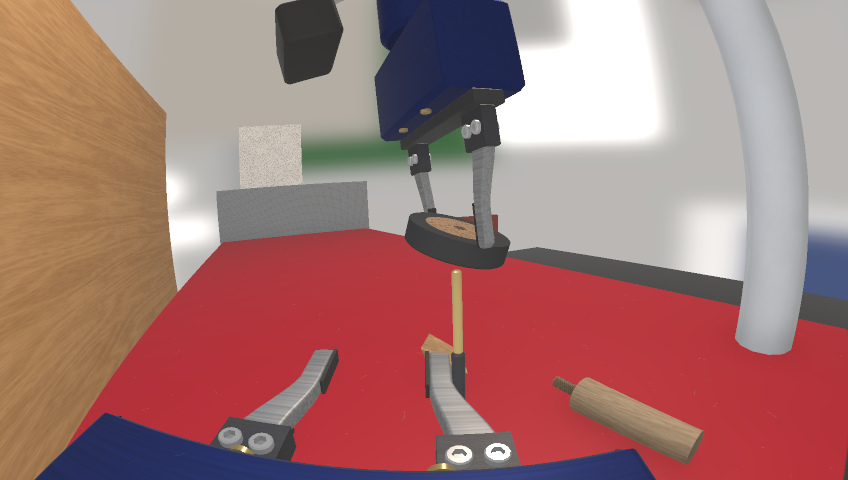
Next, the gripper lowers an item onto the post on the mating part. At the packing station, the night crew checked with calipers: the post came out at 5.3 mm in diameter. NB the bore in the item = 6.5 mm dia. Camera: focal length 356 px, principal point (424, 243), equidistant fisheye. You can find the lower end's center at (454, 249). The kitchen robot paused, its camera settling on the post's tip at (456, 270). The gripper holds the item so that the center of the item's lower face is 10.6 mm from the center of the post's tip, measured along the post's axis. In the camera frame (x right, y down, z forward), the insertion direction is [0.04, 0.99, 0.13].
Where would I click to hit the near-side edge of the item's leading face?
(452, 265)
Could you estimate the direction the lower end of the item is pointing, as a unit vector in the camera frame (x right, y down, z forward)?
[-0.23, 0.93, 0.28]
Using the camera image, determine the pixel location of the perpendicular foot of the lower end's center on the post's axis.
(455, 249)
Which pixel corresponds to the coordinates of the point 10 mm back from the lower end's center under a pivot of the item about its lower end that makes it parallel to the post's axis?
(453, 229)
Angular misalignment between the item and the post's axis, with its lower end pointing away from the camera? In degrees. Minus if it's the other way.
7.5
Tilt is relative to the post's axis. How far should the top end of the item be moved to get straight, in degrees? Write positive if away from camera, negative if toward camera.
+7.5°
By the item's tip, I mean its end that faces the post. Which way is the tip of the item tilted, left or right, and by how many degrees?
Left, 16.5 degrees
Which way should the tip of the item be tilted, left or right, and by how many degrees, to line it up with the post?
Right, 16.5 degrees
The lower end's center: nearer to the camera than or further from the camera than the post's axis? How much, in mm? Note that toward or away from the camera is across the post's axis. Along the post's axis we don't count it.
Hard to tell from this view: somewhere between 2 mm nearer and 8 mm further. A closer look or another angle would help.
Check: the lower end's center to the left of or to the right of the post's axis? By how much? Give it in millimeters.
Left, 1 mm
